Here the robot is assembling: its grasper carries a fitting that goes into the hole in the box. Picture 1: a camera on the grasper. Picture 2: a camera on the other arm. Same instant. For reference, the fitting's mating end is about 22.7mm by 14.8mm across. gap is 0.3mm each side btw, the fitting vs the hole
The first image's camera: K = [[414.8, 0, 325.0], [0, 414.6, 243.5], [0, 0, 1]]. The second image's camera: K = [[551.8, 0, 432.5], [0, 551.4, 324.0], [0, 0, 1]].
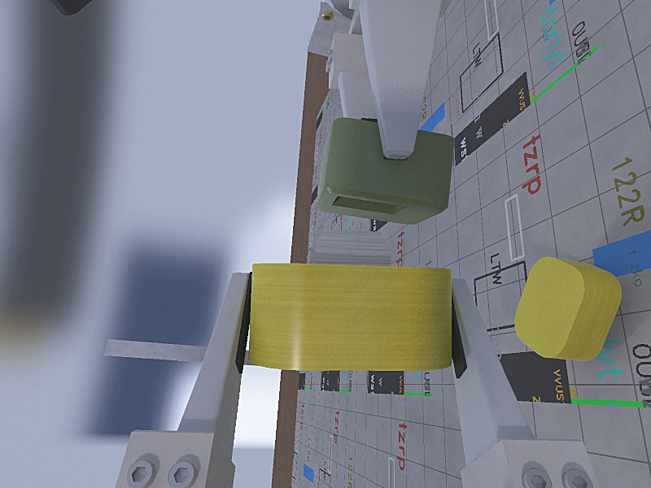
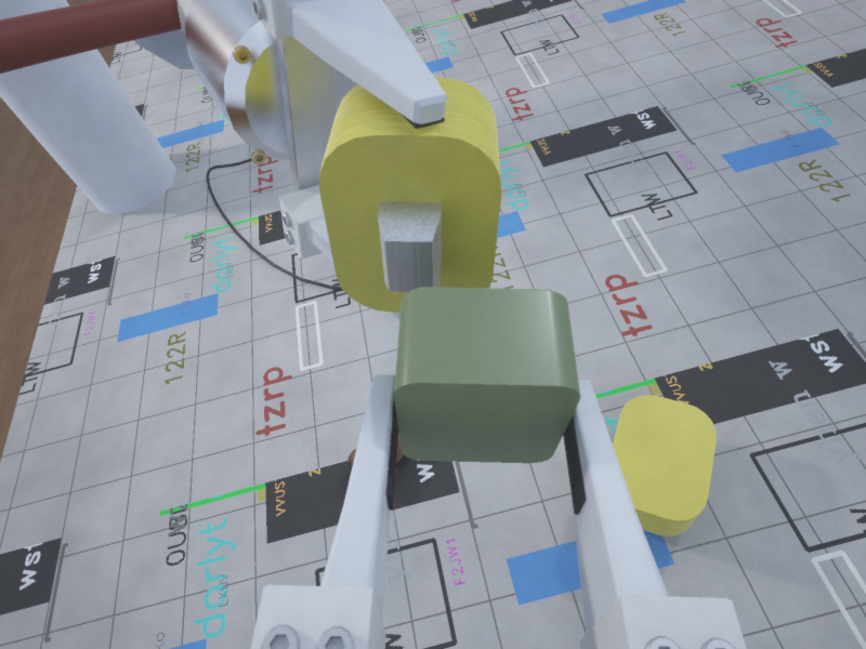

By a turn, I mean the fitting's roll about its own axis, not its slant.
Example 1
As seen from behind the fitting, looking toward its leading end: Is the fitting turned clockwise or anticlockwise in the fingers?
clockwise
